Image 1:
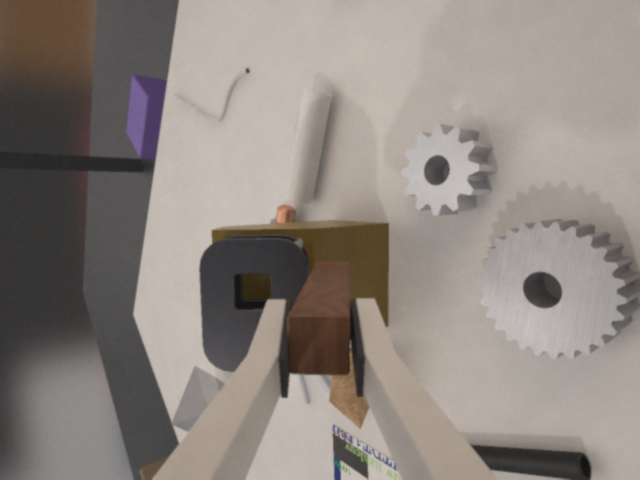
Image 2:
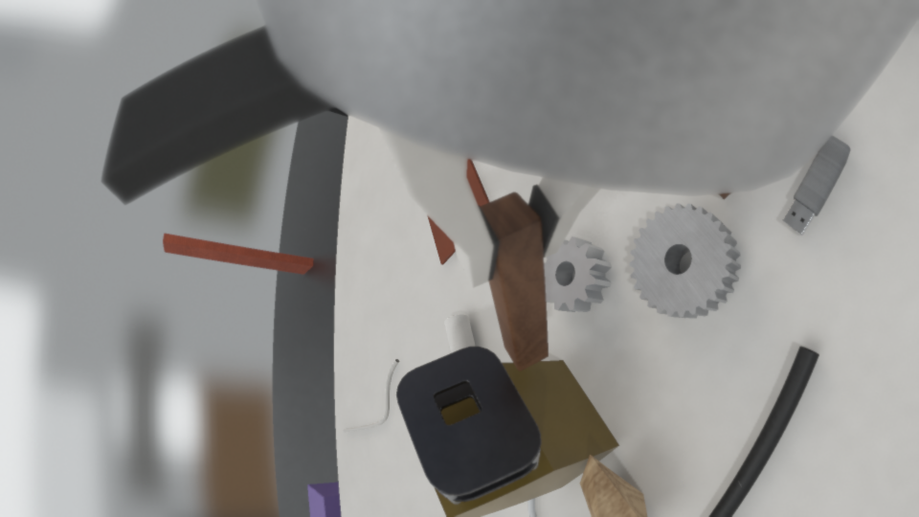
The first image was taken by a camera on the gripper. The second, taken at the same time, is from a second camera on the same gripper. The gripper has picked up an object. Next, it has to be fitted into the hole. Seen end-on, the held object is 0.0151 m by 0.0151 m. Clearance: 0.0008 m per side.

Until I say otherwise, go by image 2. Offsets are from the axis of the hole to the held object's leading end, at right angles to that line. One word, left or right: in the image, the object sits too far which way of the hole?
right
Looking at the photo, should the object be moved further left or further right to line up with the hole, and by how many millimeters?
Further left, 32.5 mm
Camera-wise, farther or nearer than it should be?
Farther
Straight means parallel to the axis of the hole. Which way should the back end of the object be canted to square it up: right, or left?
It should be canted right.
